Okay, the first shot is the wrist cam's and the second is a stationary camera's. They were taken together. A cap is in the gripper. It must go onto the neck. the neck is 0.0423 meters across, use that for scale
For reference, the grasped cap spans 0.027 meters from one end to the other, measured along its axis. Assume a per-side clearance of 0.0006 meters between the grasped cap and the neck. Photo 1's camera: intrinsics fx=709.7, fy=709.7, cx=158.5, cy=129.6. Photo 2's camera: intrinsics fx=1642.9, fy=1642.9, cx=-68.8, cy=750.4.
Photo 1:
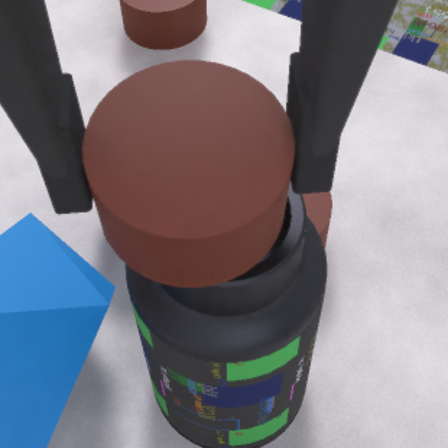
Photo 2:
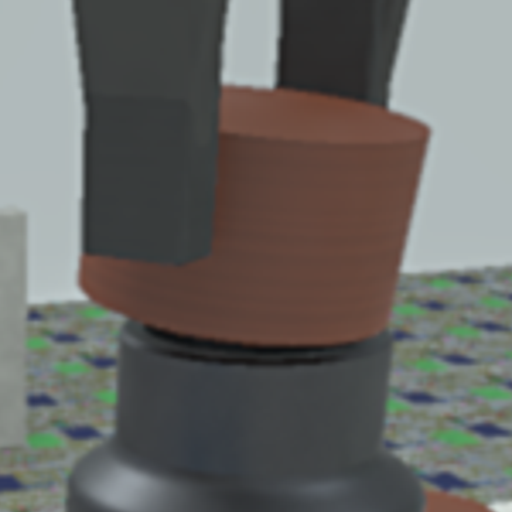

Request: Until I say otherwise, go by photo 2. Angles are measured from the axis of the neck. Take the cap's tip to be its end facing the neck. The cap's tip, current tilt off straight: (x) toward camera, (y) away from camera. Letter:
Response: y
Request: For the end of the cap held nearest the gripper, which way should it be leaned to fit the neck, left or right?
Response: left
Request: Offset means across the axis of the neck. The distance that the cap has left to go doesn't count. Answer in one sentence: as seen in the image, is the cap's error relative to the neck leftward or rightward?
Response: Its error is leftward.
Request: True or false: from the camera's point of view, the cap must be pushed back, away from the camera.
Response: True
